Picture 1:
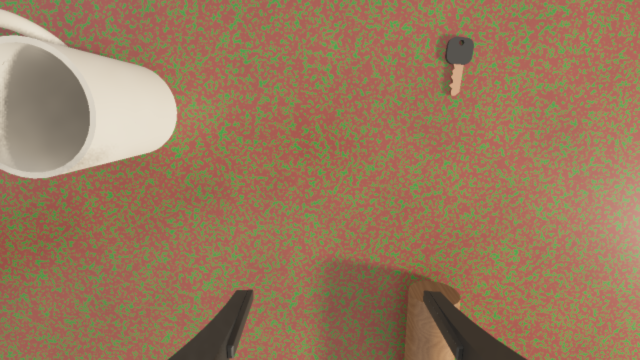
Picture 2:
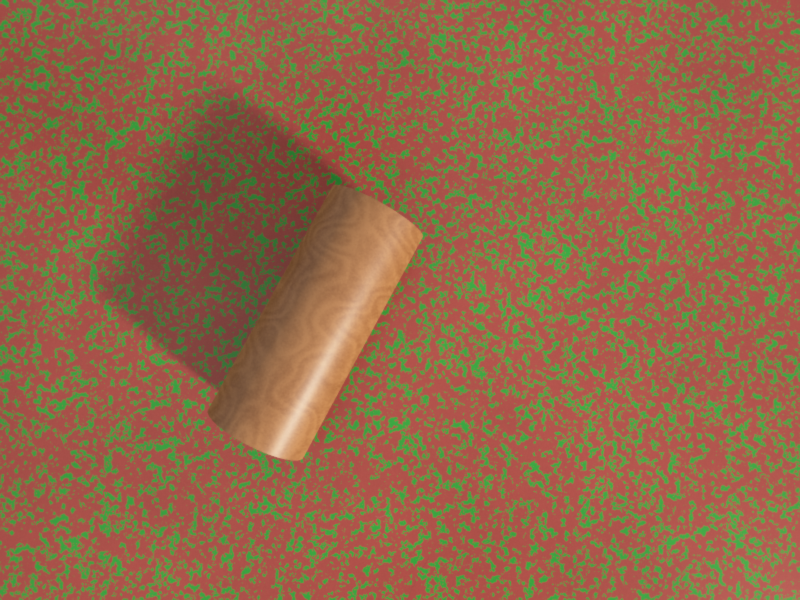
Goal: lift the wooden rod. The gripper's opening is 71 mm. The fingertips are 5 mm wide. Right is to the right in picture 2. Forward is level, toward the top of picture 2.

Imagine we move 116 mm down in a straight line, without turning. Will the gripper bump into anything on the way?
No
